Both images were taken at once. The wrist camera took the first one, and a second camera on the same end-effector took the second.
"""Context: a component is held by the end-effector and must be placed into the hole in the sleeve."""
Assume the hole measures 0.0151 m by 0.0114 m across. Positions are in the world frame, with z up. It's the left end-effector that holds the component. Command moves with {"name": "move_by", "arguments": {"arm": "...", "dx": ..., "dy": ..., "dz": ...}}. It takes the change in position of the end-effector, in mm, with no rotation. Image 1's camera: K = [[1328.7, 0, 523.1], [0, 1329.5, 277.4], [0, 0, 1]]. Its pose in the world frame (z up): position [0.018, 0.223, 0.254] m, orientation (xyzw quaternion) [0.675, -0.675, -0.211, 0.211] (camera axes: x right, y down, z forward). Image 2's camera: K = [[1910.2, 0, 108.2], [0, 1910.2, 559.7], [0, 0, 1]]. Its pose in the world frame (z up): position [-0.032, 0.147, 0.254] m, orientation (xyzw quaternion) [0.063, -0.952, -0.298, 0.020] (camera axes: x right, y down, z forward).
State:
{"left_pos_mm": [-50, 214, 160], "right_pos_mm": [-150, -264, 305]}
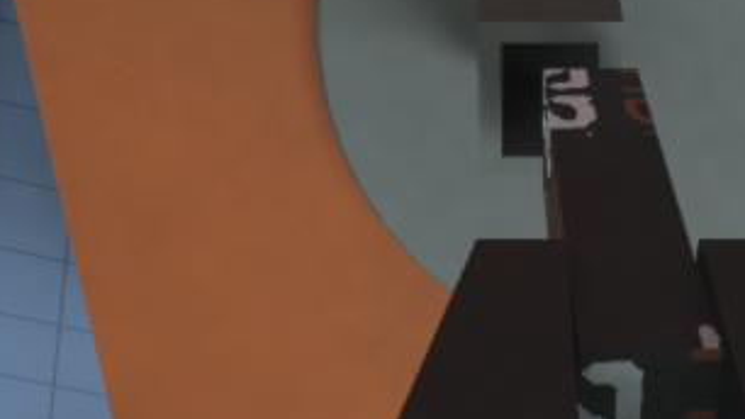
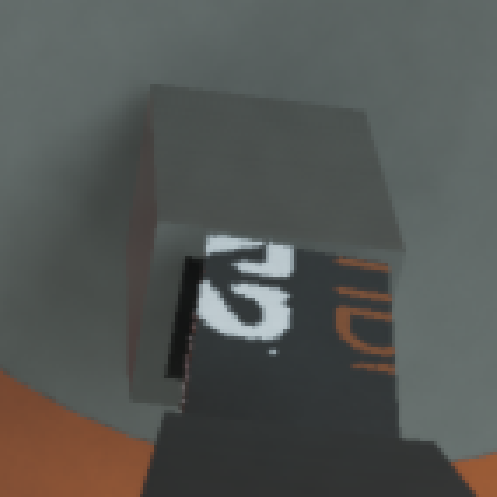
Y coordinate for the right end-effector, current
-264 mm
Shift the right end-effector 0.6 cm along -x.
{"name": "move_by", "arguments": {"arm": "right", "dx": -6, "dy": 0, "dz": 0}}
